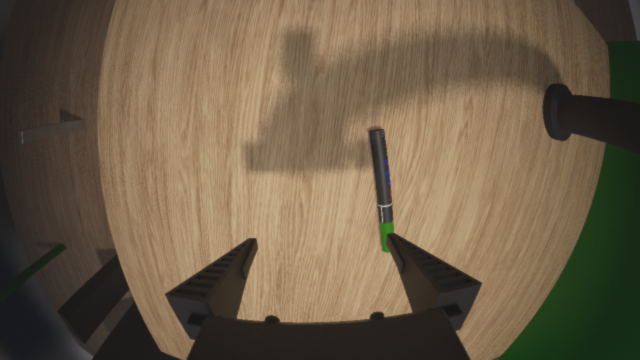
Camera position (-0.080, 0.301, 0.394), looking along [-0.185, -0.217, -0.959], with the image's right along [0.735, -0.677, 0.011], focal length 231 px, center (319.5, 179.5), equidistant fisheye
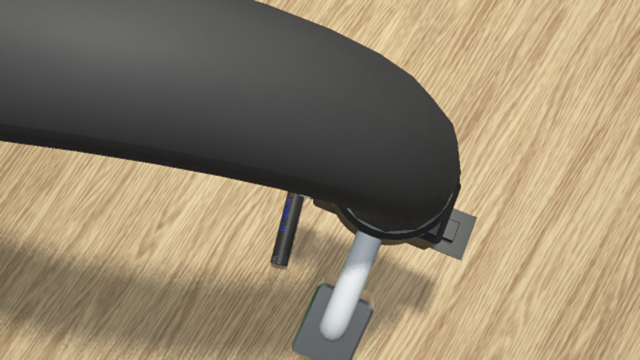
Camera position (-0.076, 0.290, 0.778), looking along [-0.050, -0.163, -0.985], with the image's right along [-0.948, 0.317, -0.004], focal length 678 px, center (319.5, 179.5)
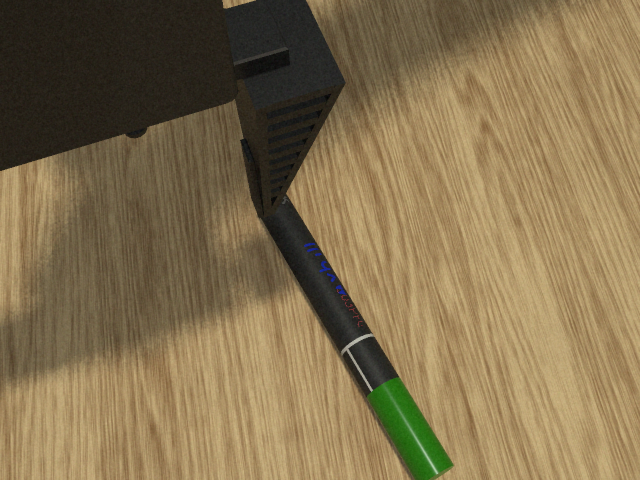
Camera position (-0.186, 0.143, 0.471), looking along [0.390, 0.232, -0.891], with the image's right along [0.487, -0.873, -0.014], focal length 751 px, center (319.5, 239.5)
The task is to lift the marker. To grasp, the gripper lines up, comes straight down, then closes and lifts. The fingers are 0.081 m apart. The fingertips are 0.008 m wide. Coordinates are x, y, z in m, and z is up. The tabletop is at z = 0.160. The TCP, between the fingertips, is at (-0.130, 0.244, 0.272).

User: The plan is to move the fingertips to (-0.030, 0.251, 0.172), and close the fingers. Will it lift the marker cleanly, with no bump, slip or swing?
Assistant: No

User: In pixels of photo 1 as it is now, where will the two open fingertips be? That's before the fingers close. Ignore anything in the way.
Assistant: (349, 117) and (426, 119)

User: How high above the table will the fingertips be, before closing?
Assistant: 0.012 m
